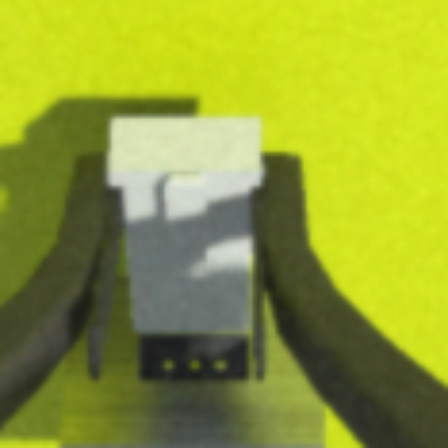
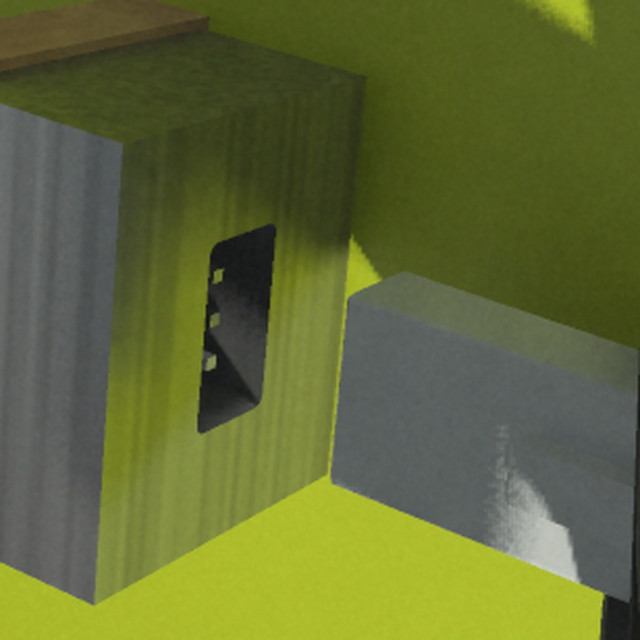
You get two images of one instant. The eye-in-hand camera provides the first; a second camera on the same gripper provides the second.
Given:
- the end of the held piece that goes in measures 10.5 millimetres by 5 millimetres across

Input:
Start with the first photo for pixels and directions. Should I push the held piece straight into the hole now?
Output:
Yes. It's lined up and straight, so push it straight in.
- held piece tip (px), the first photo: (192, 310)
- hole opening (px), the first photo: (194, 357)
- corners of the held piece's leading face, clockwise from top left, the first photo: (136, 287), (249, 287), (250, 333), (133, 333)
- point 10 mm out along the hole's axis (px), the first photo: (191, 299)
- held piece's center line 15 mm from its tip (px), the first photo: (188, 212)
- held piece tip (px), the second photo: (365, 375)
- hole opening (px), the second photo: (237, 328)
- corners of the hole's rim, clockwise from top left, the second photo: (210, 245), (277, 220), (261, 405), (196, 437)
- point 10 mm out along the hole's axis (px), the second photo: (392, 385)
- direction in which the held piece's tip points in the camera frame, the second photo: [-0.88, -0.24, 0.41]
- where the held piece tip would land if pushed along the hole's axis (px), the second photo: (237, 328)
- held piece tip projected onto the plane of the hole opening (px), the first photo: (194, 357)
